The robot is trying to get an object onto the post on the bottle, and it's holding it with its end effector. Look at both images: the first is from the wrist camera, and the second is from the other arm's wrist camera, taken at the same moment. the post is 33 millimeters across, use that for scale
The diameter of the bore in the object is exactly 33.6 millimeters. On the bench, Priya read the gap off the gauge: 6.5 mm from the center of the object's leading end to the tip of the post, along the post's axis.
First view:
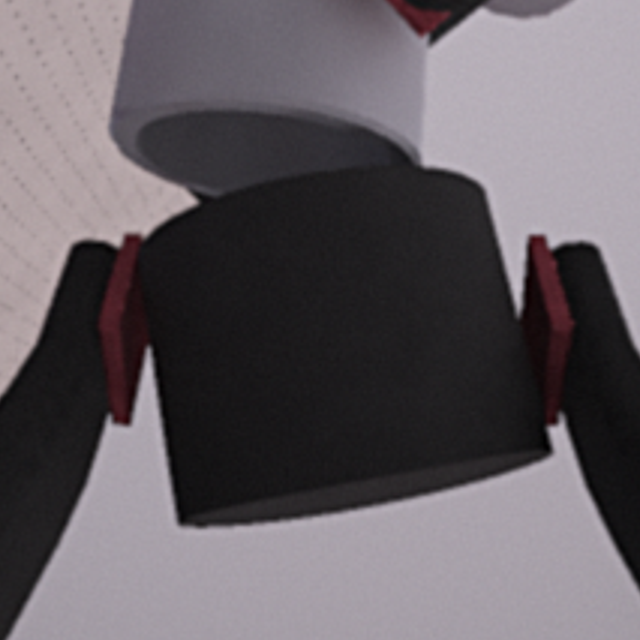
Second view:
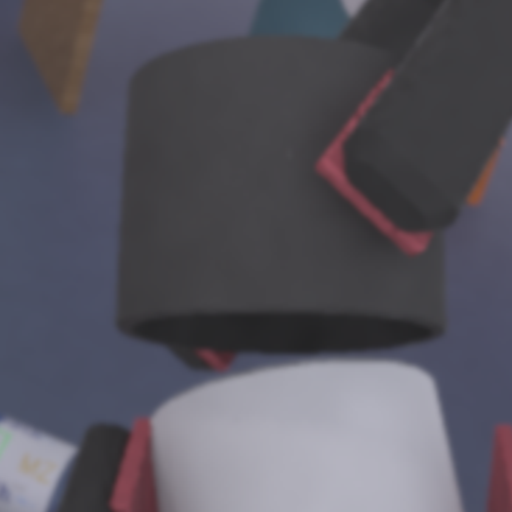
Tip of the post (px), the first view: (263, 160)
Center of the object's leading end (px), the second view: (281, 335)
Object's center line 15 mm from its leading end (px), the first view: (341, 369)
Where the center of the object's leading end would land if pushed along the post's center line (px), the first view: (319, 175)
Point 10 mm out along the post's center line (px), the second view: (278, 328)
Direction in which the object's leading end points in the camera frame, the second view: [0.01, 0.93, -0.38]
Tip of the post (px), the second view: (291, 407)
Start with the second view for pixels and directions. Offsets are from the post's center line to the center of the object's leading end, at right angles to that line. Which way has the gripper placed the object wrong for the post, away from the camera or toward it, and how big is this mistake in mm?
Toward the camera, 6.7 mm.
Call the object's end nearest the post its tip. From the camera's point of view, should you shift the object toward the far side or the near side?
The far side
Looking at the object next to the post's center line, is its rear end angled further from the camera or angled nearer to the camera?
Nearer
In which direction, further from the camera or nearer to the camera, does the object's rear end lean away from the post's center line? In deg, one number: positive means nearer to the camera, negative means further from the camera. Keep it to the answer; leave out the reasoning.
12
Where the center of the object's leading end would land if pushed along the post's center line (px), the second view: (290, 389)
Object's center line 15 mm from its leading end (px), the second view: (282, 206)
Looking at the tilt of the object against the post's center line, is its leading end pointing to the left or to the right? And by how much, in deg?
9 degrees left
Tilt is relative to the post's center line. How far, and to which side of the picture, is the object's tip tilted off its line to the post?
9° to the left
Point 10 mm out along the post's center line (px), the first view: (252, 251)
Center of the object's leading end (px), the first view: (313, 233)
